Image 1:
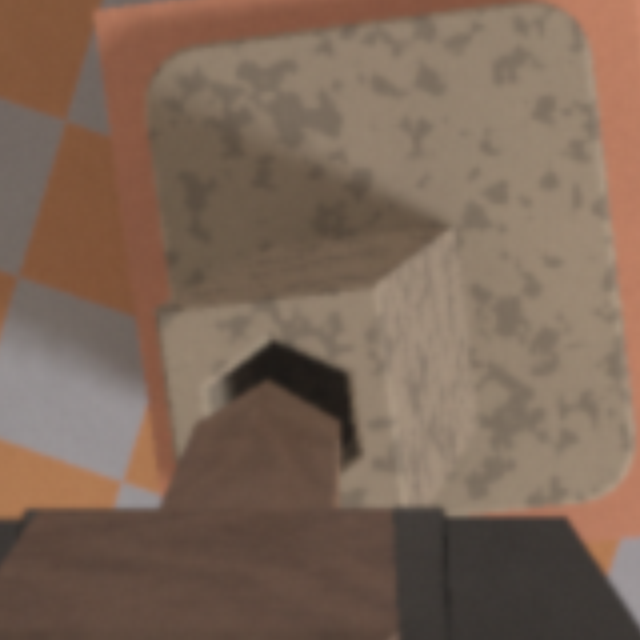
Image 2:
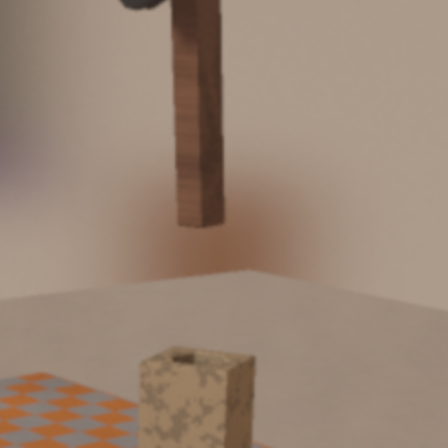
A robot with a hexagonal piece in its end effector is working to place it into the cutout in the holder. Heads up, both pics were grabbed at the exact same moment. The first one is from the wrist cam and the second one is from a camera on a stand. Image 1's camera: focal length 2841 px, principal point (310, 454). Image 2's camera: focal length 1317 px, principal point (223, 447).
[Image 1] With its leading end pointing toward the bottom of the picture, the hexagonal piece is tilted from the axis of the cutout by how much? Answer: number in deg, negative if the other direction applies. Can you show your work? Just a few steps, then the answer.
Leading end at (268, 462)
30 mm back along its center line: (246, 556)
If it were straight, that would be at (167, 559)
The difference has a component of 4.2 px toward the top of the picture
At about 20.31 px/mm, that's 4.2 / 20.31 = 0.2 mm
Its back end leans asin(0.2 / 30) = 0° that way
Answer: 0
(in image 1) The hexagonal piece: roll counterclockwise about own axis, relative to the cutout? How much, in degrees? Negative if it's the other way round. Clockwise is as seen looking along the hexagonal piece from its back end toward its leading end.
-7
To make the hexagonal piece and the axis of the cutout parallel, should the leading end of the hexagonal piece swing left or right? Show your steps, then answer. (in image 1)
Leading end at (268, 462)
30 mm back along its center line: (246, 556)
If it were straight, that would be at (167, 559)
The difference has a component of 78.4 px right
At about 20.35 px/mm, that's 78.4 / 20.35 = 3.9 mm
Its back end leans asin(3.9 / 30) = 7° that way, so its leading end points left
Answer: Right
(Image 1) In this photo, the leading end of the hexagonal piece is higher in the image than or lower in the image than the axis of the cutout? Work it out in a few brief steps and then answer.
Leading end at (268, 462), cutout at (281, 421)
Gap along the axis ≈ 25.8 mm
Pushed straight in, it lands at (331, 402)
Its miss has a component of 19.7 px toward the top of the picture
Scale that way ≈ 14.62 px/mm
Offset = 19.7 / 14.62 = 1.3 mm
Answer: Higher
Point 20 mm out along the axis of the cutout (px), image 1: (229, 468)
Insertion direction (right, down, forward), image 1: [0.15, -0.15, 0.98]
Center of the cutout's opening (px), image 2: (198, 358)
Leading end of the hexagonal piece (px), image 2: (200, 222)
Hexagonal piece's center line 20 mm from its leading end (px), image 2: (198, 108)
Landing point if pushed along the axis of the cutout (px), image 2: (196, 362)
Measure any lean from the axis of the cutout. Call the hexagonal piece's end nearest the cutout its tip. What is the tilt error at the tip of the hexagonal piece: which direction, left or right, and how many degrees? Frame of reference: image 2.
Right, 3°
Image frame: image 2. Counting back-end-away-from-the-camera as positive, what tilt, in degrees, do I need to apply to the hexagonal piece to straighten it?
7 degrees
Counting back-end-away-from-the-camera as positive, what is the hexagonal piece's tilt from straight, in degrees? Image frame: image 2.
-7 degrees
